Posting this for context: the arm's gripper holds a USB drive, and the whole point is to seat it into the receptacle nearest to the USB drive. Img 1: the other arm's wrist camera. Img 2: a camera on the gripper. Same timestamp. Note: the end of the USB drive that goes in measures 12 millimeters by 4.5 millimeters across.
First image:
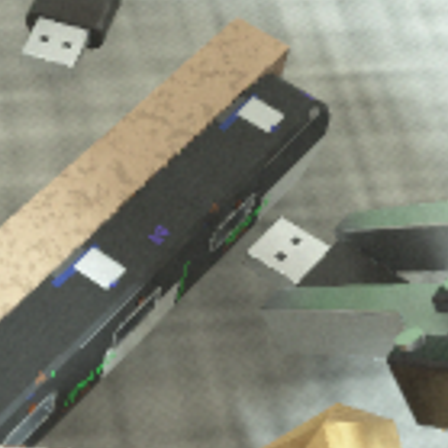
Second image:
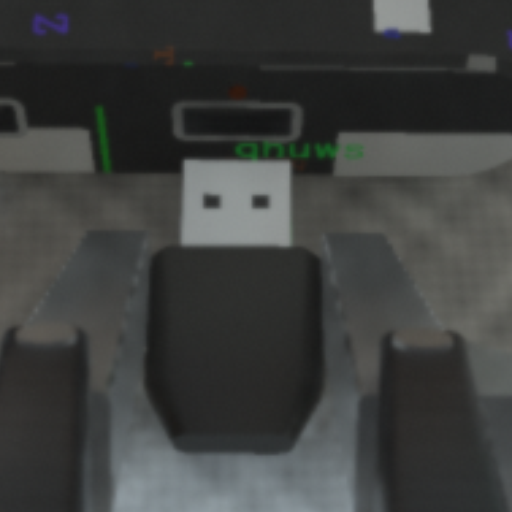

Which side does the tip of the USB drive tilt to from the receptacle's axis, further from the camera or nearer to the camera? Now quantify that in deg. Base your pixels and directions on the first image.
0 deg

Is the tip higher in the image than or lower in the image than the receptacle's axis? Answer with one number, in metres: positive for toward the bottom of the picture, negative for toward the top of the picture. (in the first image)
-0.0001

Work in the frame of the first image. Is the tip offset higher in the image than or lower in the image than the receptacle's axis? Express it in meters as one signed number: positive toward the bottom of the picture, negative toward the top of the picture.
-0.0001

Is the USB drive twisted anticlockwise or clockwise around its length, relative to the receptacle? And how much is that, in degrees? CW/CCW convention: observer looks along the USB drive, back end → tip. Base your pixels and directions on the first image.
0 deg
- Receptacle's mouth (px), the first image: (232, 222)
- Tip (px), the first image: (261, 240)
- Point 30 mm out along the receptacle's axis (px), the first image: (360, 303)
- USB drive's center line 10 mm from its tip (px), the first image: (304, 267)
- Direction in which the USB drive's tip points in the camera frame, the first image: [-0.77, -0.54, 0.34]
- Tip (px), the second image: (236, 171)
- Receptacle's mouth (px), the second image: (237, 121)
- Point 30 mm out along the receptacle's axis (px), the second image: (234, 351)
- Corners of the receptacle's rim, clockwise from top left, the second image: (180, 106), (293, 107), (291, 136), (182, 134)
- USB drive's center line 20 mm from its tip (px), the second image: (234, 326)
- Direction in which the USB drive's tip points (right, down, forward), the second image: [0.00, -0.87, 0.50]
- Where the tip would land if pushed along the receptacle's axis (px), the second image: (237, 120)
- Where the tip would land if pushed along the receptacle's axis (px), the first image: (232, 222)
